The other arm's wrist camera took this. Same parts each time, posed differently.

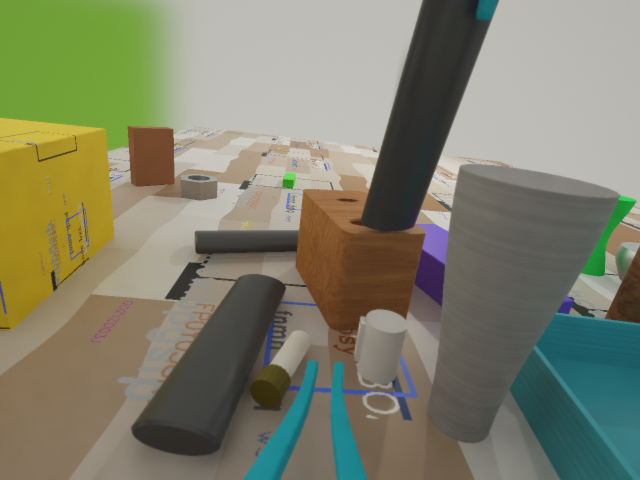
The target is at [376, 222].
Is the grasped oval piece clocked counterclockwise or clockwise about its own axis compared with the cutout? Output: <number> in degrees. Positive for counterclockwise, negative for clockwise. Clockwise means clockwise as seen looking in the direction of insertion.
-1
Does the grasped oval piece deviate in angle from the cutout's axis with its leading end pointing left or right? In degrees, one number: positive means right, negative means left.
-6
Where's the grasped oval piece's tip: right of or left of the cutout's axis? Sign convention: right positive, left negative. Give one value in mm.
6
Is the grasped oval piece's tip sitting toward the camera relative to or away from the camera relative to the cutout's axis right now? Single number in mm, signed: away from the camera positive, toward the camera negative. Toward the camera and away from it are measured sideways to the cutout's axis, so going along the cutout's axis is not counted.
-11

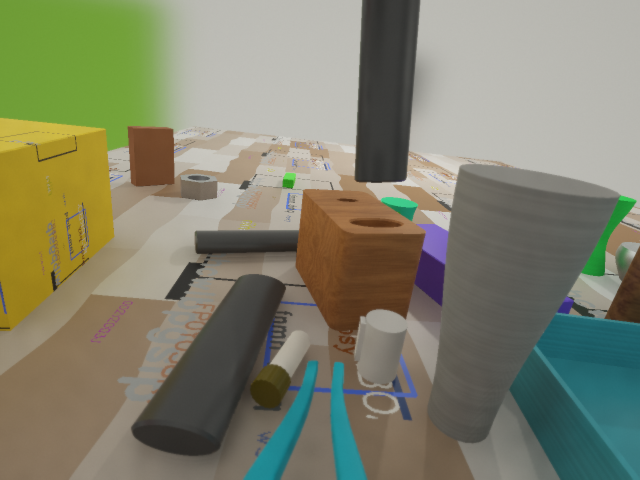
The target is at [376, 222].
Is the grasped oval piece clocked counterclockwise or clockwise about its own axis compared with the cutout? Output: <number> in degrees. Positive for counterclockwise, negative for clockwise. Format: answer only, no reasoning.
3
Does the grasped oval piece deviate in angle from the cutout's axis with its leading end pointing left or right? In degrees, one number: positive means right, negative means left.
6
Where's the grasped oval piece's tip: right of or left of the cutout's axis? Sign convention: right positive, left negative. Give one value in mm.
-2
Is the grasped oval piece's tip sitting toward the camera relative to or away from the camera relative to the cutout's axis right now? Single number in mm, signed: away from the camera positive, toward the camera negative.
2

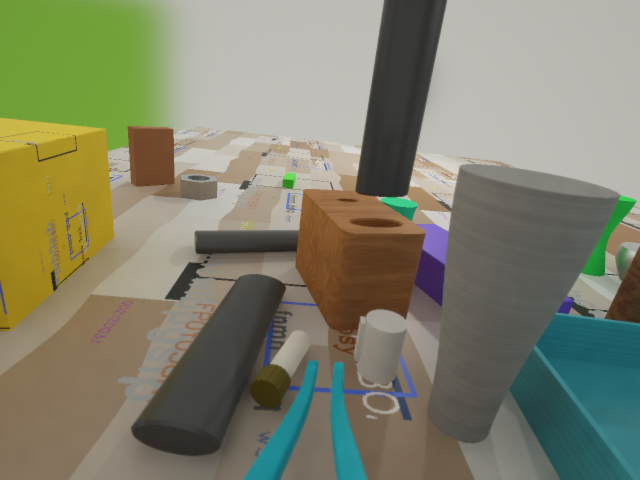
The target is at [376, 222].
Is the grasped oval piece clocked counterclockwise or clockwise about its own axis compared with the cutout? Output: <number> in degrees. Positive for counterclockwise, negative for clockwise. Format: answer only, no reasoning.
0
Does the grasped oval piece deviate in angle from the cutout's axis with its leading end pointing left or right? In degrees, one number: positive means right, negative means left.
0
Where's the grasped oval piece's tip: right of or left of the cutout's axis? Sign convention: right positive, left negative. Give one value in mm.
0
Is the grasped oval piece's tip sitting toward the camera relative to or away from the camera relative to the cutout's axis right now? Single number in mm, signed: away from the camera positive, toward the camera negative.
0

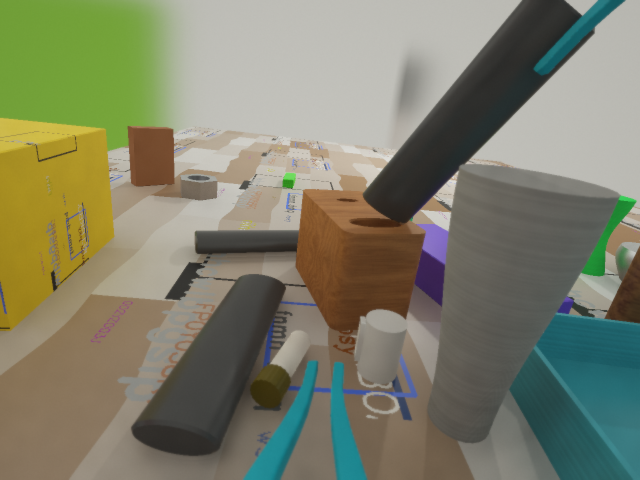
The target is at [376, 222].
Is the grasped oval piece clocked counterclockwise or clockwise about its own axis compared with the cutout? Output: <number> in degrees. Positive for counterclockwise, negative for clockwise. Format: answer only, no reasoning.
-20
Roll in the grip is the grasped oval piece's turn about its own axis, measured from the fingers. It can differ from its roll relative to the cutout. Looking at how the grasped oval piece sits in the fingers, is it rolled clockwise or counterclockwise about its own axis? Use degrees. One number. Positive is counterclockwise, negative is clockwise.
-25
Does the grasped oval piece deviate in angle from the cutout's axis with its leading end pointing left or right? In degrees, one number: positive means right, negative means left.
-28
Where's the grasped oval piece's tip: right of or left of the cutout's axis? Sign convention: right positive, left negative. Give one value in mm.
3
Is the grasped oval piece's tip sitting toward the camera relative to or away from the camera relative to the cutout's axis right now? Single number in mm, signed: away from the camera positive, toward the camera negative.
7

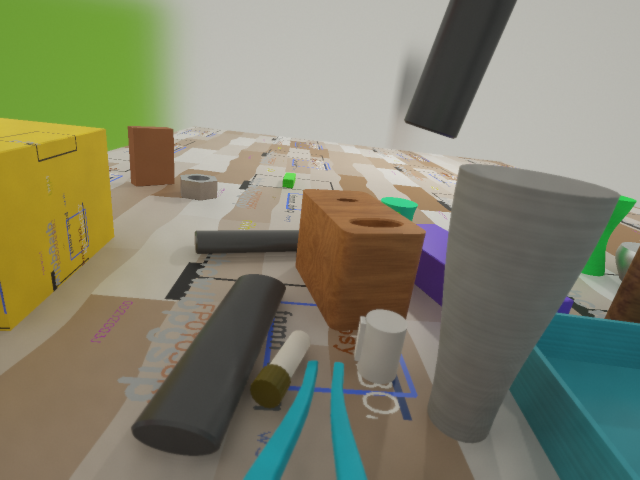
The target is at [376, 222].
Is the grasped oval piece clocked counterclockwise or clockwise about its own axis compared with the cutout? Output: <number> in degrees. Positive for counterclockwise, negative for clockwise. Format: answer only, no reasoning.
-3
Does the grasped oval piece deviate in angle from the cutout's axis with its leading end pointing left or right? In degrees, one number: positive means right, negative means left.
-11
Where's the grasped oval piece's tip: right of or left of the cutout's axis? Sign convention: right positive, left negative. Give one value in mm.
19

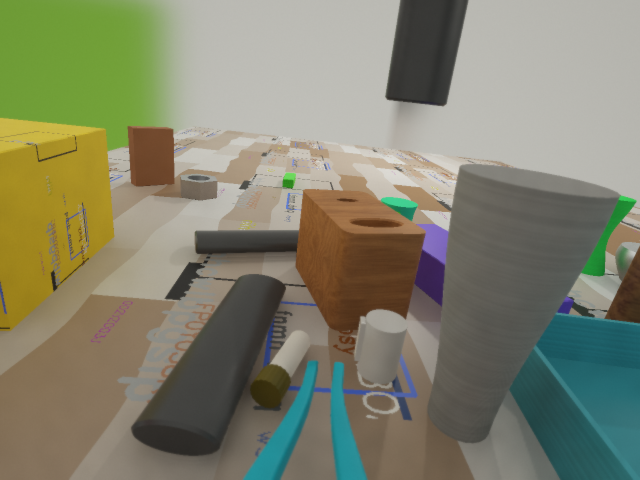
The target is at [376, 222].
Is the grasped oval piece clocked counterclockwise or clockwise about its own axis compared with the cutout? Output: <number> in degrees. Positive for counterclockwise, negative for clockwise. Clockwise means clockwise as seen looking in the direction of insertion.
0
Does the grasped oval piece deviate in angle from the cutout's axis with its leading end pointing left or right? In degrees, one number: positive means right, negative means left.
1
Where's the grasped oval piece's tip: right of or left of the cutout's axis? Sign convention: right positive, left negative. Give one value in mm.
9
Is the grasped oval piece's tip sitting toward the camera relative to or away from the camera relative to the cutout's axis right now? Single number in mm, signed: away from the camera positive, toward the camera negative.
-16

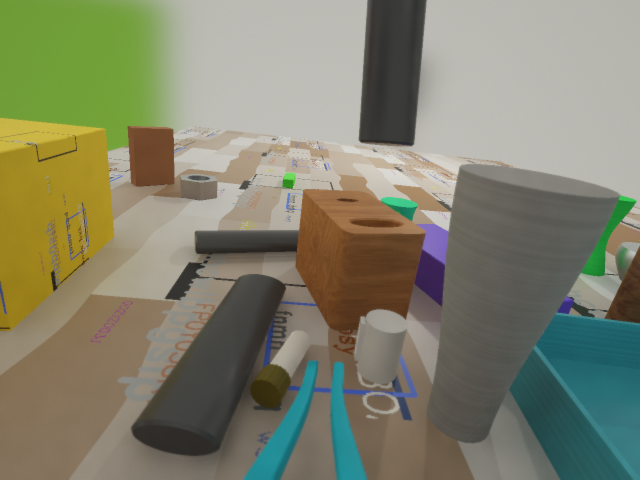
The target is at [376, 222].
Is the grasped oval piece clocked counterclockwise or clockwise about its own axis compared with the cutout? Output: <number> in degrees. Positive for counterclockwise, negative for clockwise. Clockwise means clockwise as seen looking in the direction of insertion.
0
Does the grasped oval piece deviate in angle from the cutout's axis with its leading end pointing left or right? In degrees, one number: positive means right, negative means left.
6
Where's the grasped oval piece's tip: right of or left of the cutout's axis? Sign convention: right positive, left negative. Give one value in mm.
-2
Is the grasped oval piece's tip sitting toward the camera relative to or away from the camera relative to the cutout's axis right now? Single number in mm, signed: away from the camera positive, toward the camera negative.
-1

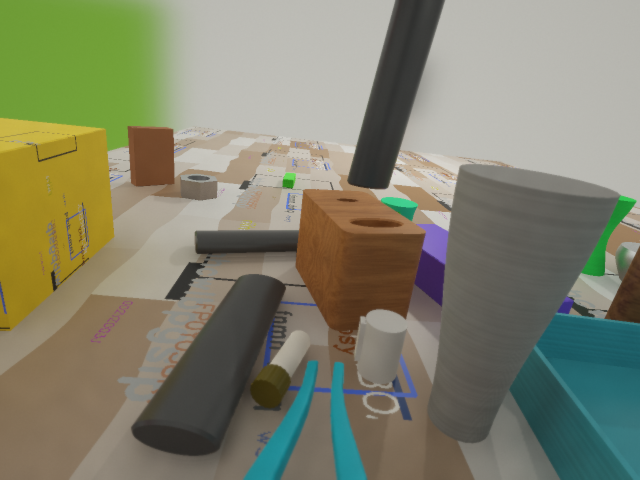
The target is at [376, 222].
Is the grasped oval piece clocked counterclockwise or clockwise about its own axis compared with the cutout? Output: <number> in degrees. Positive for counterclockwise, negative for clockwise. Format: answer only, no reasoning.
23
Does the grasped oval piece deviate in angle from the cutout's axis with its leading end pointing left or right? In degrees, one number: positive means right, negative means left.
-7
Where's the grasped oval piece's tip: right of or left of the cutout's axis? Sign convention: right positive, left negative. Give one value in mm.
-8
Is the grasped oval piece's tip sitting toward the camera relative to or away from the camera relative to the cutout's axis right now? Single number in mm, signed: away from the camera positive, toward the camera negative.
3
